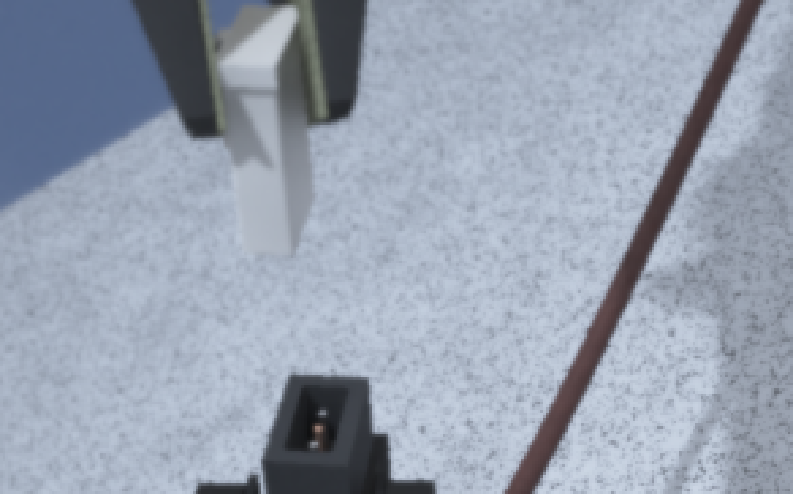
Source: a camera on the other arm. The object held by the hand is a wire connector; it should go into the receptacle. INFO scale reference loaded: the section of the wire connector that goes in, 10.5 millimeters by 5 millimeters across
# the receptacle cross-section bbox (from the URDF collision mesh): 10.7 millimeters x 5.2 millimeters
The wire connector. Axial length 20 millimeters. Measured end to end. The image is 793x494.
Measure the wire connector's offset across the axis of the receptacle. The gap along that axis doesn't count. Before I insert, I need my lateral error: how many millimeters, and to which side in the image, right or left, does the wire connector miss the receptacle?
1.7 mm, left
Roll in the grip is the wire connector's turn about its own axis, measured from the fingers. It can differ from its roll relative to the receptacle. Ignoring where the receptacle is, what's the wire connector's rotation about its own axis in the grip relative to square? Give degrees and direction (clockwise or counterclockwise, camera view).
19° clockwise
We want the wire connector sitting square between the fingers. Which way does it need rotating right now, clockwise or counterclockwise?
It needs rotating counterclockwise, by 19°.
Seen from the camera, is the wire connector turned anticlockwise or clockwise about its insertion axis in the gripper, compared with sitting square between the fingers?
Clockwise
